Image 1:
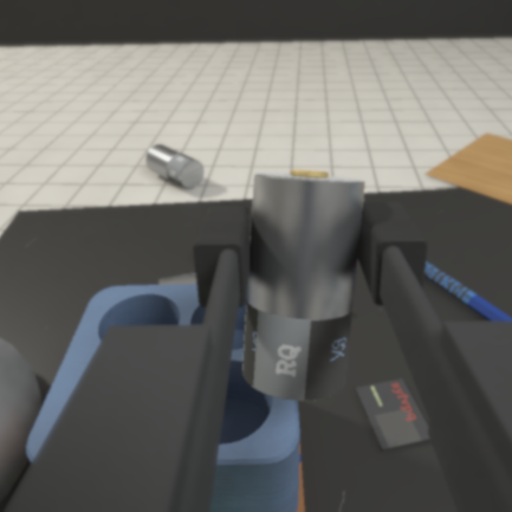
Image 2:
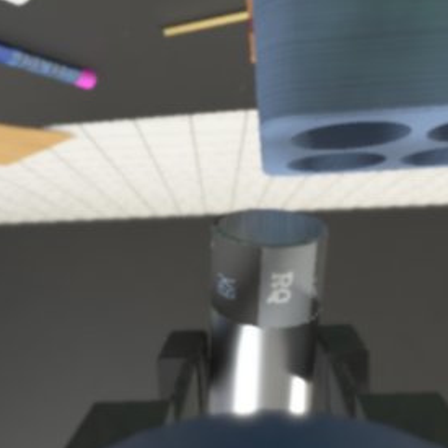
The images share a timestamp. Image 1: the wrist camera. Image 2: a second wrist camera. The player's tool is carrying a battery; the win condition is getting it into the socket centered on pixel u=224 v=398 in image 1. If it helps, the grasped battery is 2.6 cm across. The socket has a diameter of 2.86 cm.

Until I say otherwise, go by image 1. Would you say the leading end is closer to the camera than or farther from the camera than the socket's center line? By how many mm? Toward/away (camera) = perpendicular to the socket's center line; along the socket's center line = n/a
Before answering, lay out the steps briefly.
Image 1: leading end at x=293, y=374, socket at x=224, y=398
Image 2: leading end at x=269, y=225, socket at x=349, y=137
Let g be the gap along the axis, d the offset away from image 1's camera, and s the offset to the right in image 1
s ≈ 19.1 mm
In image 1 it looks 2.6 mm out along the axis: 0.59 g + 0.8 d - 0.09 s = 2.6
In image 2 it looks 17.9 mm out along the axis: 0.98 g + 0.22 d - 0.01 s = 17.9
Solving: g = 20.7 mm, d = -9.8 mm
=> Closer, 9.8 mm
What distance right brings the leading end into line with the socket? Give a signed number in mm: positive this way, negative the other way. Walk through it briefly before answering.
Leading end at x=293, y=374, socket at x=224, y=398
Gap along the axis ≈ 20.8 mm
Pushed straight in, it lands at x=293, y=423
Its miss has a component of 66.9 px right
Scale that way ≈ 3.5 px/mm
Offset = 66.9 / 3.5 = 19.1 mm
=> -19.1
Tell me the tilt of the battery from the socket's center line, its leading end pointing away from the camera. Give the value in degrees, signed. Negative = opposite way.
-25
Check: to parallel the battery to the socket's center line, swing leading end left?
No
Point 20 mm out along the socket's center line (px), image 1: x=218, y=352
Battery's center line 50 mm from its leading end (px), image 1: x=309, y=176
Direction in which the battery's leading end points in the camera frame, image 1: [-0.06, 0.99, 0.16]
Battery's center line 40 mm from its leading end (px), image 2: x=261, y=375
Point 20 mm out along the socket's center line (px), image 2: x=353, y=220
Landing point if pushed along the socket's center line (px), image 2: x=265, y=133
